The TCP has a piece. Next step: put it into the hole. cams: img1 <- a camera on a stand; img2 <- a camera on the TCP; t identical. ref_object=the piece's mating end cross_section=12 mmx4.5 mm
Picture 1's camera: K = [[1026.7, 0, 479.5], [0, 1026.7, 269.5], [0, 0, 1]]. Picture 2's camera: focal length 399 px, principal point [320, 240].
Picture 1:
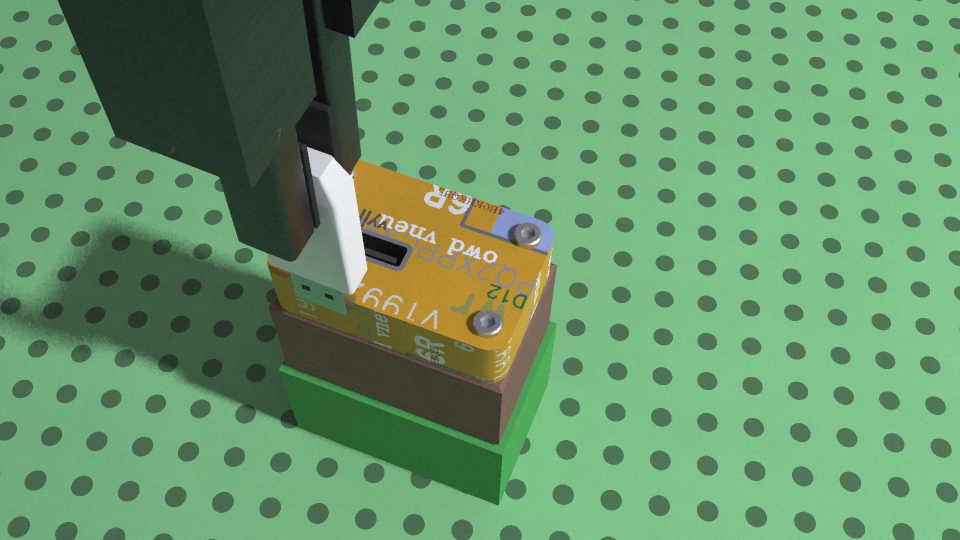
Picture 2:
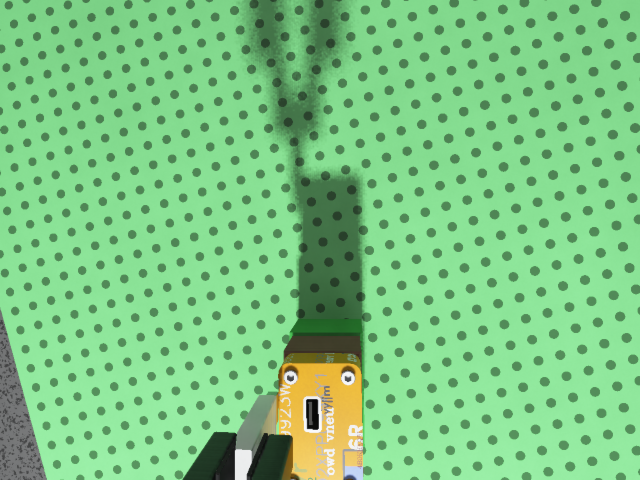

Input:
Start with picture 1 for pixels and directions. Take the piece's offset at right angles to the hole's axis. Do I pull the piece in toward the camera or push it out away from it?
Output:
Push it out away from the camera, 11.0 mm.
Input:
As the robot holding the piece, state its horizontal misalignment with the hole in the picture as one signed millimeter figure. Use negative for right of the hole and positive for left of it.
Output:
+12.4 mm
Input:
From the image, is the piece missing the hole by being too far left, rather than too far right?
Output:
Yes
